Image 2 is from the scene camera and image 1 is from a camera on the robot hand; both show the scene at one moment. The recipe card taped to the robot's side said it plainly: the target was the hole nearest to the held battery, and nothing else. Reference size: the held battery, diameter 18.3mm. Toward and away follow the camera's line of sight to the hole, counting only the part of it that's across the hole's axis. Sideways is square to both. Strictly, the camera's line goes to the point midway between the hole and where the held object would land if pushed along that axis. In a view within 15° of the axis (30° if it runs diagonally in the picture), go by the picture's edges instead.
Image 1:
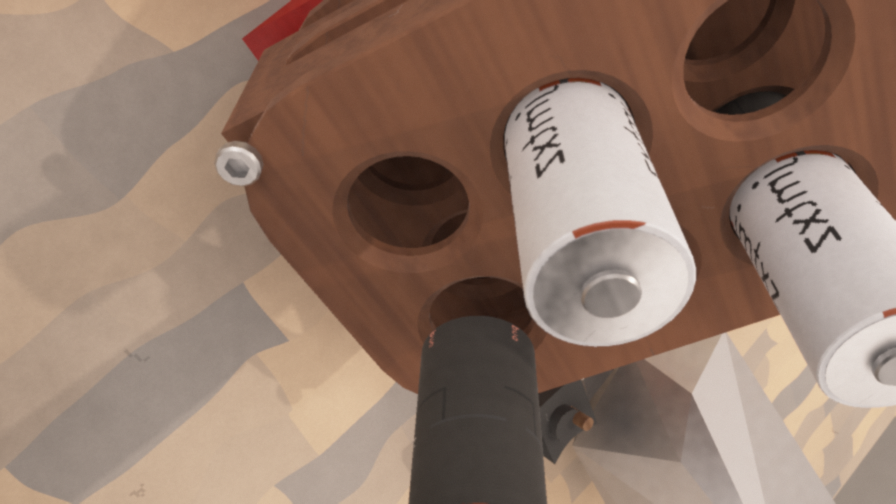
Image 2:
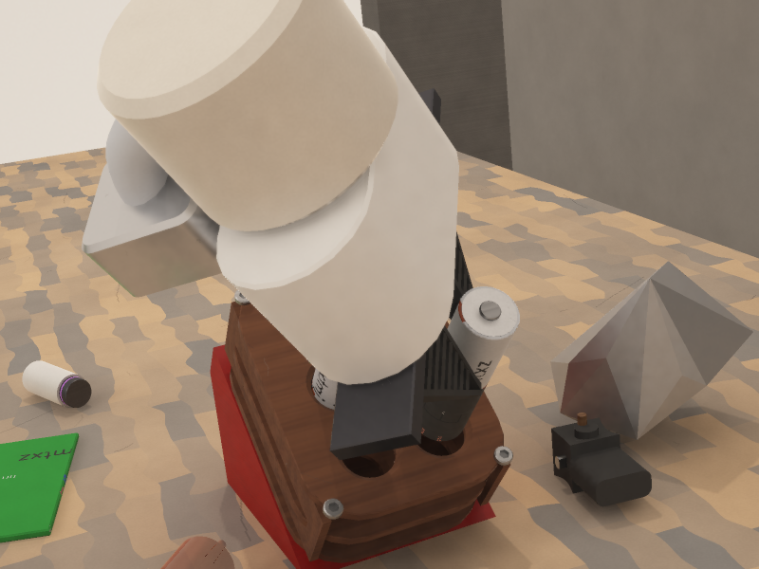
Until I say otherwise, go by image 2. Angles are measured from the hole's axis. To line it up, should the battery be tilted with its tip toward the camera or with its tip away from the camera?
Tilt it 2° with its tip toward the camera.
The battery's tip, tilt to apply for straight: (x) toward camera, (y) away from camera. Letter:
x
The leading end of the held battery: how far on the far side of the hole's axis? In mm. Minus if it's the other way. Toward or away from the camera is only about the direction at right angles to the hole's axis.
-2.0
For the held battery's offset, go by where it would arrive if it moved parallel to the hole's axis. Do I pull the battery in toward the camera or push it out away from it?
Push it out away from the camera, 2.0 mm.
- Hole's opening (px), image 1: (483, 325)
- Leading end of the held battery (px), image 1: (477, 354)
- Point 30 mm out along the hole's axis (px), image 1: (491, 477)
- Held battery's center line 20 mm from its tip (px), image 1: (477, 461)
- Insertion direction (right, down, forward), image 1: [0.00, -0.63, 0.78]
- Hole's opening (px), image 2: (439, 428)
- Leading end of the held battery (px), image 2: (438, 417)
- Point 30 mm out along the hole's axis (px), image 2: (461, 382)
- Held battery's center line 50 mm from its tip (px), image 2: (476, 339)
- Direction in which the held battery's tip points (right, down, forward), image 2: [-0.18, 0.55, 0.81]
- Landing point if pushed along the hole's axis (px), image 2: (432, 430)
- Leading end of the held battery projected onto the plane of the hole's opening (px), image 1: (476, 314)
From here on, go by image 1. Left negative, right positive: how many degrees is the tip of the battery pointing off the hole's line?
2°
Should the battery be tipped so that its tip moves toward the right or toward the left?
Its tip should move toward the left.
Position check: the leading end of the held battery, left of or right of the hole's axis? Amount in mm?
Left, 1.1 mm
